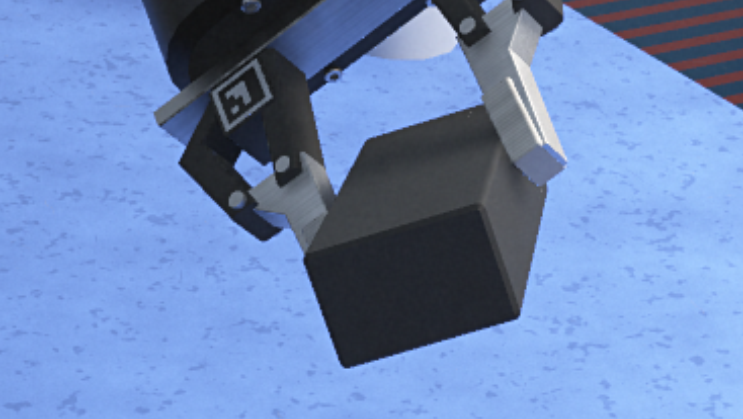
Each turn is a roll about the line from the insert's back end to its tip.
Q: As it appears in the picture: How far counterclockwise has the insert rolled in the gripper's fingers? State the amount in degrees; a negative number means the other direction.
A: -19
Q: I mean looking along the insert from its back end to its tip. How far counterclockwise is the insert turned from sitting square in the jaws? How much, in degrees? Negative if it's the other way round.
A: 19
